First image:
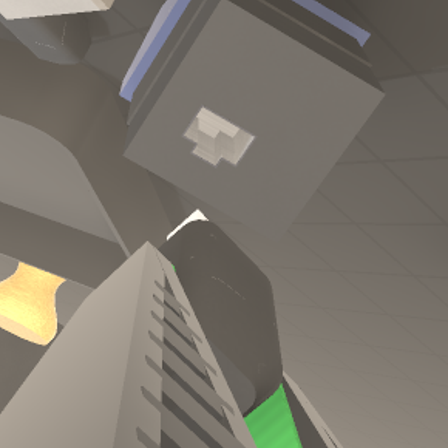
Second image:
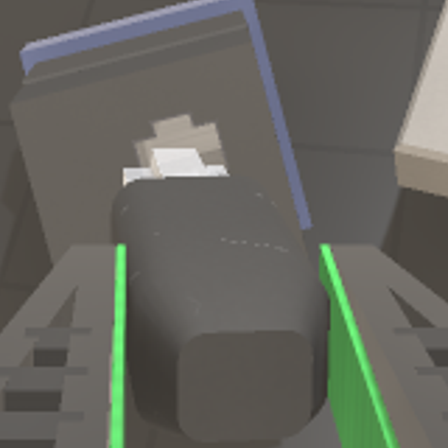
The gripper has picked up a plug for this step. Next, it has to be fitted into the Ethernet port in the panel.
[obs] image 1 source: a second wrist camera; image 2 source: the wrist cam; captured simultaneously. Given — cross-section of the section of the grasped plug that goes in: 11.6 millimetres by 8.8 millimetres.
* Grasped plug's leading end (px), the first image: (207, 248)
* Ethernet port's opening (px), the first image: (219, 136)
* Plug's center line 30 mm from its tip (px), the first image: (203, 324)
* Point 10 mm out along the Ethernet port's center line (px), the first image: (220, 155)
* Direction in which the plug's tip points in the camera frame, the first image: [0.10, -0.18, 0.98]
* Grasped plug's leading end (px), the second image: (172, 193)
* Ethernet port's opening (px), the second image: (180, 155)
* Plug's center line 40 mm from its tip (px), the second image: (231, 348)
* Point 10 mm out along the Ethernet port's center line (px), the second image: (180, 171)
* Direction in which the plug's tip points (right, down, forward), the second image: [-0.09, -0.16, 0.98]
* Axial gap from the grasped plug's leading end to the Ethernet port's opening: 40.1 mm
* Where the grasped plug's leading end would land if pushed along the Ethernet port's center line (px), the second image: (174, 126)
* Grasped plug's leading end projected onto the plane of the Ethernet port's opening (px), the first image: (206, 153)
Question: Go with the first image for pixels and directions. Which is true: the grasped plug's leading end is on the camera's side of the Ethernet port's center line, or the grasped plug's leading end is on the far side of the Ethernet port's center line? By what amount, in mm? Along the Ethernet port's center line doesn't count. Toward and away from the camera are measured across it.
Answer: Far side, 3.5 mm
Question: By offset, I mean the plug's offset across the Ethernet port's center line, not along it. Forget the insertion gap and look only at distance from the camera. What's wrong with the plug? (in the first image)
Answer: Too far from the camera.
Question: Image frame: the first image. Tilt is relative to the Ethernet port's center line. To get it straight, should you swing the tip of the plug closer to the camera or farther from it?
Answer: closer
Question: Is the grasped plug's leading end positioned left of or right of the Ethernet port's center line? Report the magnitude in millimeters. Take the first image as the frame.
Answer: Left, 2.7 mm
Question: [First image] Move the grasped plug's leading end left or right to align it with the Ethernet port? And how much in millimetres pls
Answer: Right, 2.7 mm
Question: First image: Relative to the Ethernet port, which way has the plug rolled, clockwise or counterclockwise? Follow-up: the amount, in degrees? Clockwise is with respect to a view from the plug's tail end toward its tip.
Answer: Clockwise, 15°
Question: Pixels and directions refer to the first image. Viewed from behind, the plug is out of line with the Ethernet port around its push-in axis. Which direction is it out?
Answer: Clockwise
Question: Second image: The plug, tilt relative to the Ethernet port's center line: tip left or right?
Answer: Left
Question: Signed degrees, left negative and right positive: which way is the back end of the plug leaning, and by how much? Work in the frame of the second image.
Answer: +8°
